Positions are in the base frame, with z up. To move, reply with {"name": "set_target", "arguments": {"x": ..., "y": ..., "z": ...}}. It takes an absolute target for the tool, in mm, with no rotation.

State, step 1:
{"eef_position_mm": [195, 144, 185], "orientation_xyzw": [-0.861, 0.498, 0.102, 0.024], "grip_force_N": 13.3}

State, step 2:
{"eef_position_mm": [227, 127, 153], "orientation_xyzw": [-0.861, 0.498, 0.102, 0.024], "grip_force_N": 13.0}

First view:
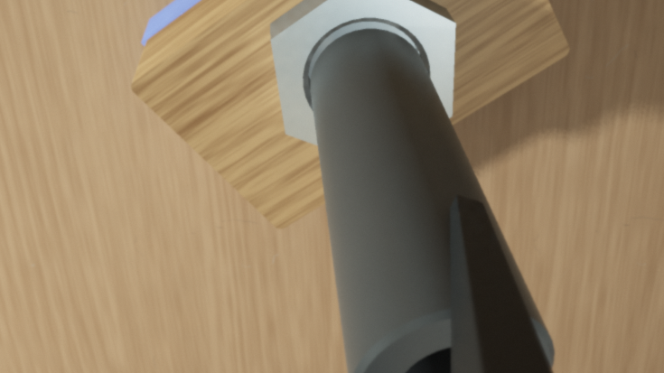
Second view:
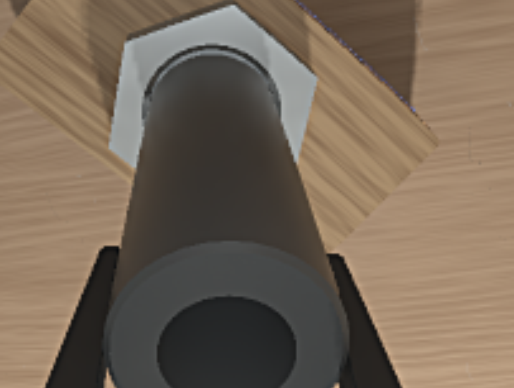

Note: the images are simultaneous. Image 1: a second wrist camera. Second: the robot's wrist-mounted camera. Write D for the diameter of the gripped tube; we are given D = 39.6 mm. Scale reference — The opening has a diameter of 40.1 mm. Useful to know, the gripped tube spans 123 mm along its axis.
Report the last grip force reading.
13.0 N

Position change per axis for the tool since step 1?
[32, -17, -32]
